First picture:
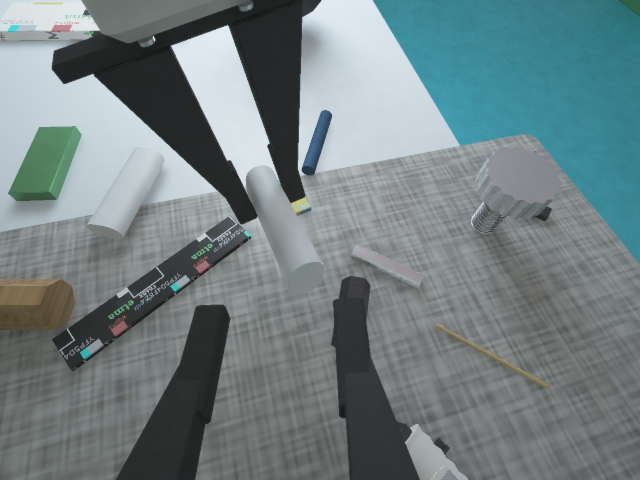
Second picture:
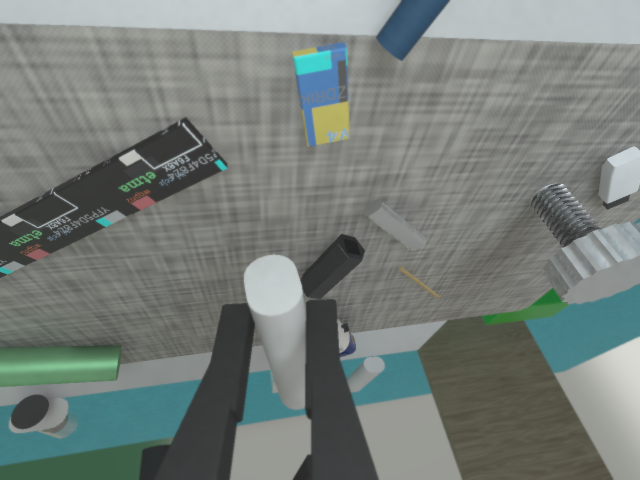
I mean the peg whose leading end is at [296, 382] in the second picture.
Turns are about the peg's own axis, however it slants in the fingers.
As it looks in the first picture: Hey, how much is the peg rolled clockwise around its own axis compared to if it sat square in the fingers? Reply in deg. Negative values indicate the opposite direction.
+14.8
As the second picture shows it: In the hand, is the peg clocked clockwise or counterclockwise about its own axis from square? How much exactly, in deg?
counterclockwise, 14.8 degrees
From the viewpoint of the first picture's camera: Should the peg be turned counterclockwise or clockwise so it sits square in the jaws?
counterclockwise
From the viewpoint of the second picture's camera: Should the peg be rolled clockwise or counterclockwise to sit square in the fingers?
clockwise
